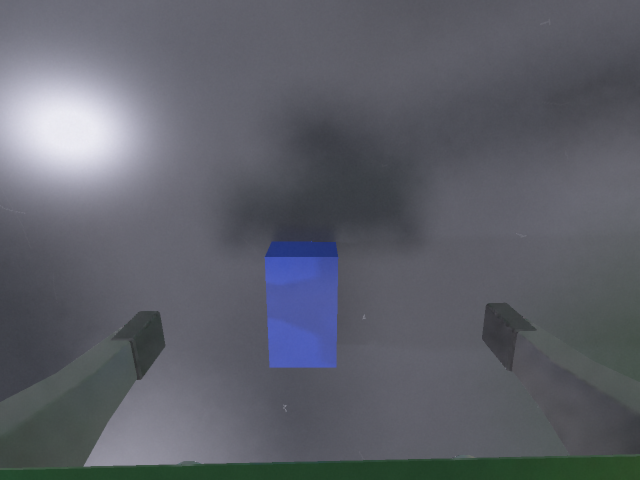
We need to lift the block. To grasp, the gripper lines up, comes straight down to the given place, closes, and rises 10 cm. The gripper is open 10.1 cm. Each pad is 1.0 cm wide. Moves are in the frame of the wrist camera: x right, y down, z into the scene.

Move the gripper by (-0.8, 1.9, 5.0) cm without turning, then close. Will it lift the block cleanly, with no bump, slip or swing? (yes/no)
yes

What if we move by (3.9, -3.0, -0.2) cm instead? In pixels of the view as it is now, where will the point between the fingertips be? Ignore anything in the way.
(449, 230)

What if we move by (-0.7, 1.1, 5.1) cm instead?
(307, 323)

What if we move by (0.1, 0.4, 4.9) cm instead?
(323, 308)

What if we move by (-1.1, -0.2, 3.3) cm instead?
(295, 300)

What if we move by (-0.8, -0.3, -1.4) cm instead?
(296, 325)
